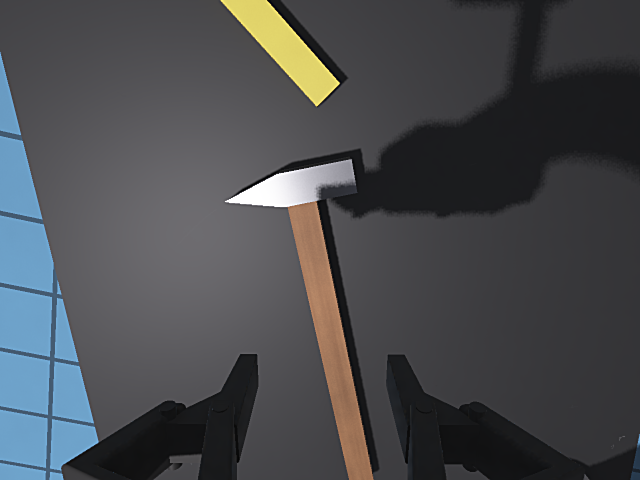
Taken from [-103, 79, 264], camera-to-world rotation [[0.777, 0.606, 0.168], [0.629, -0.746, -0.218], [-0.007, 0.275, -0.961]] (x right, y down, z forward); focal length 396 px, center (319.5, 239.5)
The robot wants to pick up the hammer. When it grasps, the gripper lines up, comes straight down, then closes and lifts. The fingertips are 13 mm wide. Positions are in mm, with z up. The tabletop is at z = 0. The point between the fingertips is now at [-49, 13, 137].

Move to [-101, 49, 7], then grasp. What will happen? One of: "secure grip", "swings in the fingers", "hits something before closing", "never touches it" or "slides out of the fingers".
hits something before closing

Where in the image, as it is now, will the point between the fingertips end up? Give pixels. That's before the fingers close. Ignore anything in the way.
[295, 167]
